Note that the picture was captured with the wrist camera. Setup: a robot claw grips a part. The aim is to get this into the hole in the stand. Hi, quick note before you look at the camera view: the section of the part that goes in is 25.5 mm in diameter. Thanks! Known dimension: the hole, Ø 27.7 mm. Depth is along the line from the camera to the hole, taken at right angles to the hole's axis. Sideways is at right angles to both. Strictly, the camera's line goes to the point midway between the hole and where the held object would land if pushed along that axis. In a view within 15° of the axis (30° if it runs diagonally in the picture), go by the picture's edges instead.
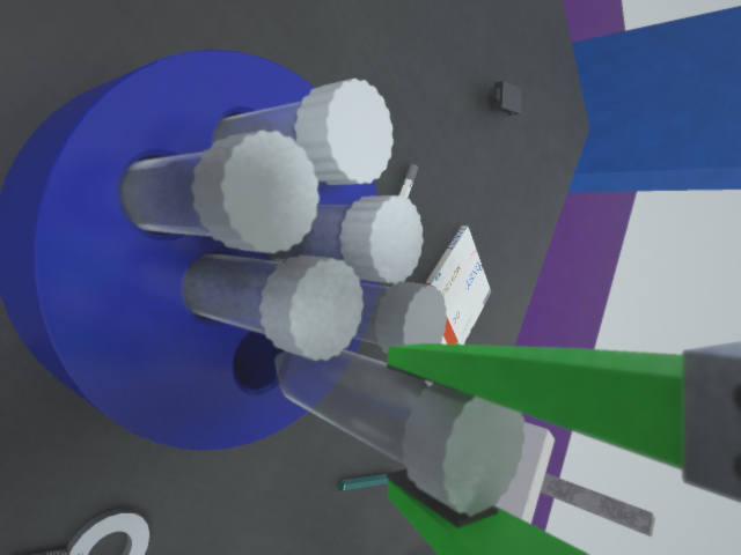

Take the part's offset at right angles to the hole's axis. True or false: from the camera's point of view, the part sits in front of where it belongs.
False
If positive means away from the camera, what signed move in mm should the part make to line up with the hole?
-4 mm
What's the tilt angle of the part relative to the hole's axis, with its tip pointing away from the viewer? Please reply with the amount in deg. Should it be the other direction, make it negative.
12
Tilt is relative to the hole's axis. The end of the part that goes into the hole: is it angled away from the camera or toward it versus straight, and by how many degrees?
Away from the camera, 12°
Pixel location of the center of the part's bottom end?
[281, 360]
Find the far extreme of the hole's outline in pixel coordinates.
[285, 366]
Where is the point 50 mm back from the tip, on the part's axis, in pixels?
[346, 388]
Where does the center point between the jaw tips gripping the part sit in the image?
[404, 417]
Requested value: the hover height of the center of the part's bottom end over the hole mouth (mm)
6 mm
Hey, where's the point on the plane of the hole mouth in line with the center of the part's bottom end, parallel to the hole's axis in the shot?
[272, 357]
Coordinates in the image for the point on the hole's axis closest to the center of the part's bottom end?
[272, 362]
